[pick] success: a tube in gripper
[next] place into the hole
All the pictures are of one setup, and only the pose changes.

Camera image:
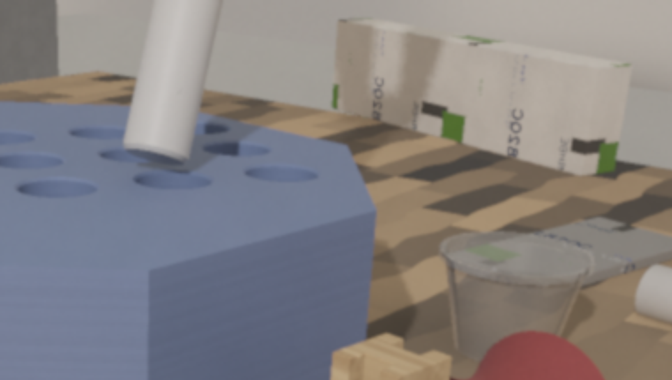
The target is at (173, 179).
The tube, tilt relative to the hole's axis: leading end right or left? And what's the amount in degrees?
Left, 11.8°
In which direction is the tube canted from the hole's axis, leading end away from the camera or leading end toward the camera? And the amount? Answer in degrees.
Toward, 22.4°
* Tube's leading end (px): (154, 157)
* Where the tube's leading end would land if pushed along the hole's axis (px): (154, 174)

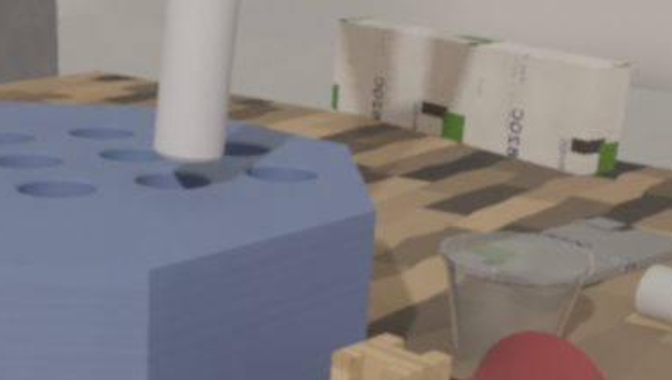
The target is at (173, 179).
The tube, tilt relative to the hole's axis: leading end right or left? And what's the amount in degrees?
Left, 4.7°
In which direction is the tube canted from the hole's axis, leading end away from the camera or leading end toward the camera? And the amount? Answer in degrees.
Toward, 2.1°
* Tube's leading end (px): (187, 156)
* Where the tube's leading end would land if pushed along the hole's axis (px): (187, 187)

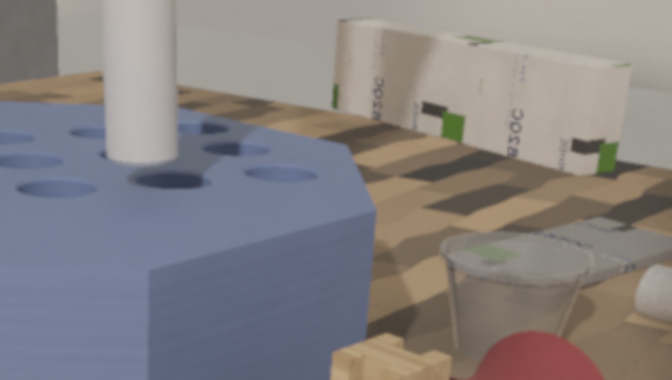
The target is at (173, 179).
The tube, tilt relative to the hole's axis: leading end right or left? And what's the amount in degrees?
Right, 1.6°
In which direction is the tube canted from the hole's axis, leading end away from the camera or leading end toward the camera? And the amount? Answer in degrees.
Toward, 1.0°
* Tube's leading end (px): (142, 159)
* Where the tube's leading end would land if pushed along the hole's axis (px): (142, 192)

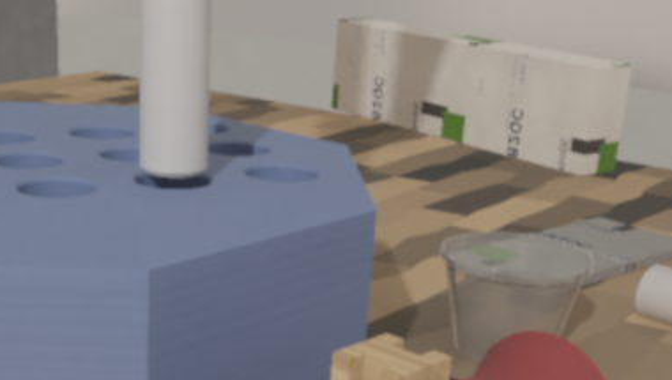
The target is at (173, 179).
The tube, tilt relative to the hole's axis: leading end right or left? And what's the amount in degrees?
0.0°
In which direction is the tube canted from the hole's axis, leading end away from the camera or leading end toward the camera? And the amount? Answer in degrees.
0.0°
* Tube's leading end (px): (173, 170)
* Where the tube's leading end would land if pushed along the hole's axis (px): (173, 179)

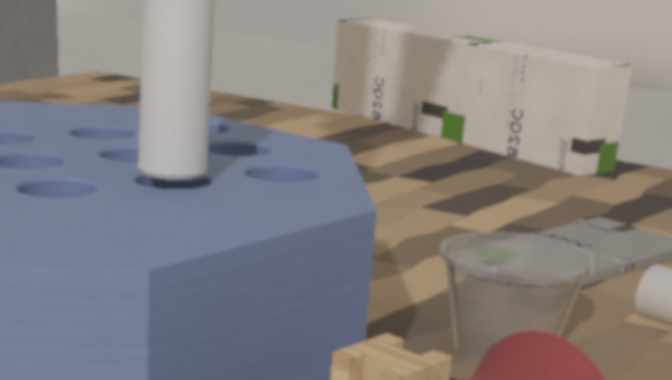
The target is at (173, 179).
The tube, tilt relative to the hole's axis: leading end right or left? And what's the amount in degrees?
Left, 1.5°
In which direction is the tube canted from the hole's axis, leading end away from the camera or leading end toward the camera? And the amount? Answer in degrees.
Toward, 2.9°
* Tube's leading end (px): (172, 173)
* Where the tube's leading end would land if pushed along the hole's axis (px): (172, 182)

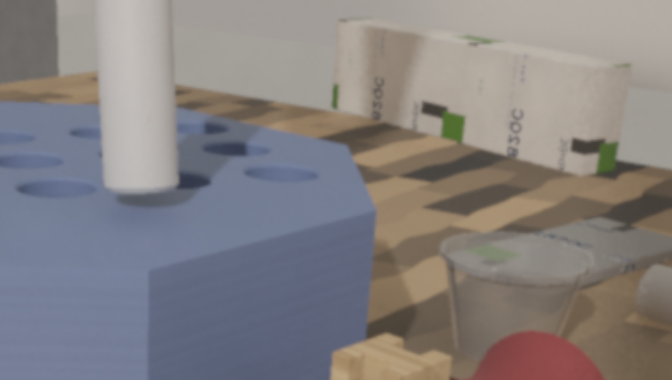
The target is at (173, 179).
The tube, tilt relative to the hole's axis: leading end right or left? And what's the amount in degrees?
Right, 2.8°
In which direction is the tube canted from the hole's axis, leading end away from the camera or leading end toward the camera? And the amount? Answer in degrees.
Toward, 8.0°
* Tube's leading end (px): (141, 189)
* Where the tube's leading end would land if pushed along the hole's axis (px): (141, 207)
